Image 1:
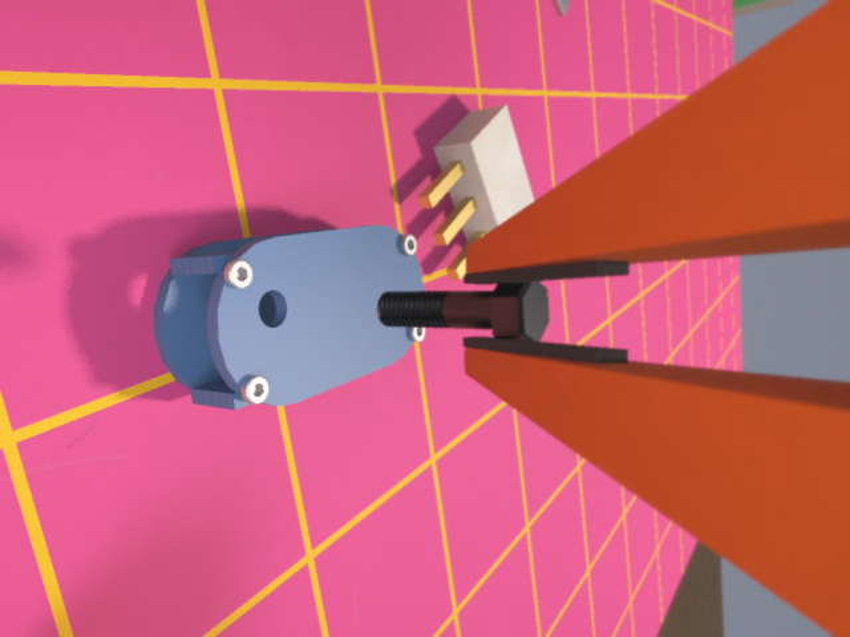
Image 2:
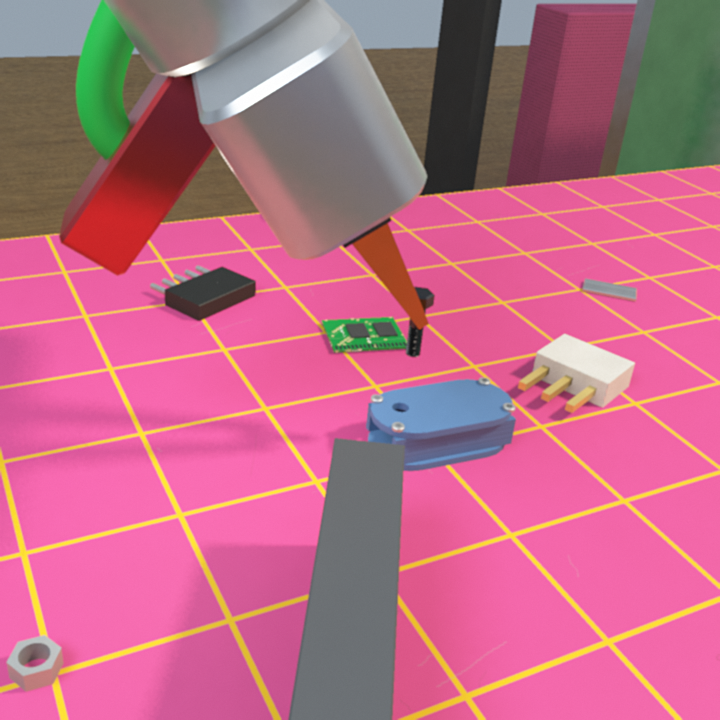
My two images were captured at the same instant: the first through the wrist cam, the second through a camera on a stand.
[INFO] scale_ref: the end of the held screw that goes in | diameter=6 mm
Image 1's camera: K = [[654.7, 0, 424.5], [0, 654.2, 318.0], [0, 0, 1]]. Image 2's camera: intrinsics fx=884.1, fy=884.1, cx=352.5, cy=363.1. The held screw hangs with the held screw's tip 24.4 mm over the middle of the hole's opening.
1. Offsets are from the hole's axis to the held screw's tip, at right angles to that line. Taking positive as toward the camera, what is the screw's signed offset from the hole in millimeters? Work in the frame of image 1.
-2.4 mm

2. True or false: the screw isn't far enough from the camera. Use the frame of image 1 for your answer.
False
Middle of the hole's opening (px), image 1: (273, 308)
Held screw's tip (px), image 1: (387, 308)
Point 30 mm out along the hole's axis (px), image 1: (405, 310)
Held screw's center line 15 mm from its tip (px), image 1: (465, 309)
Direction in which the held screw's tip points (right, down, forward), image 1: [-0.82, -0.02, 0.57]
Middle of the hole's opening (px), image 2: (400, 407)
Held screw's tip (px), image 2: (412, 354)
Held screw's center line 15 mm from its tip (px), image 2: (417, 319)
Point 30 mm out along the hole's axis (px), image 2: (408, 341)
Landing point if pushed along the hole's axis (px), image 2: (406, 406)
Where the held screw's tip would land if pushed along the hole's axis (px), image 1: (283, 307)

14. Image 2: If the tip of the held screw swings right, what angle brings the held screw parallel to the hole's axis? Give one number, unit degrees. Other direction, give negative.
0.0

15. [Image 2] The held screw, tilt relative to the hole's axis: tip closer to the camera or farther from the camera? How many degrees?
0.0°

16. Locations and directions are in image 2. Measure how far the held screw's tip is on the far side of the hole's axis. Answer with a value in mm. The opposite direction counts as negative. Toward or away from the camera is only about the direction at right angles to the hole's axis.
1.0
